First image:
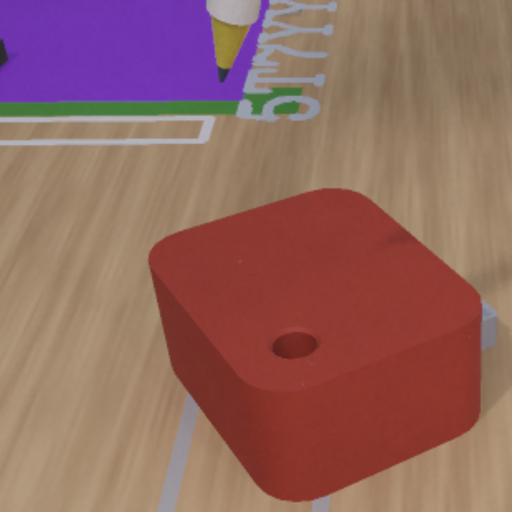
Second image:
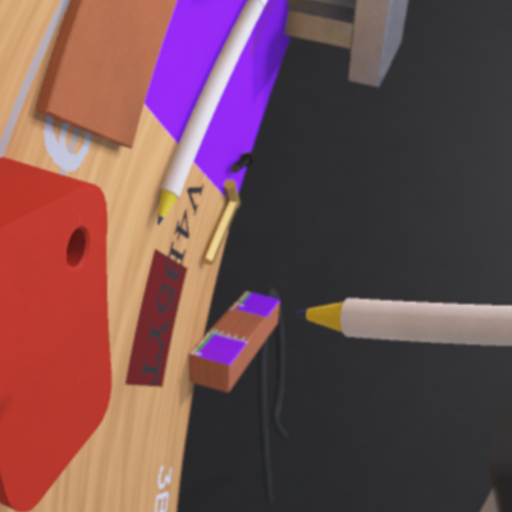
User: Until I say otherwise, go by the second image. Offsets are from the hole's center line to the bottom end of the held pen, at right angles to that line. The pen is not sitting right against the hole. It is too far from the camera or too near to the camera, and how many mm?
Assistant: Too far from the camera, by 6.9 mm.
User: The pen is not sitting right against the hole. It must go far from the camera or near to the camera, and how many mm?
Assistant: Near to the camera, by 6.9 mm.
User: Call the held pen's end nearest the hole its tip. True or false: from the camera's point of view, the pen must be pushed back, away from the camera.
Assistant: False
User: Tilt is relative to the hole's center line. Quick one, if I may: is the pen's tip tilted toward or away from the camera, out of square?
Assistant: Away
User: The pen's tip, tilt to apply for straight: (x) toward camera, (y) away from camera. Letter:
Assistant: x
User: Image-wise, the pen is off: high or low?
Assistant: Low
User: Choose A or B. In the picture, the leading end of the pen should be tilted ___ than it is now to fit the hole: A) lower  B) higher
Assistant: B
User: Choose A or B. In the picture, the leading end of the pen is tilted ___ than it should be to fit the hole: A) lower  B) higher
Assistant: A
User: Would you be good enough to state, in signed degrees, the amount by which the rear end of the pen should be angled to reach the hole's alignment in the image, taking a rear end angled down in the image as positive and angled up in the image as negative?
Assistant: +8°
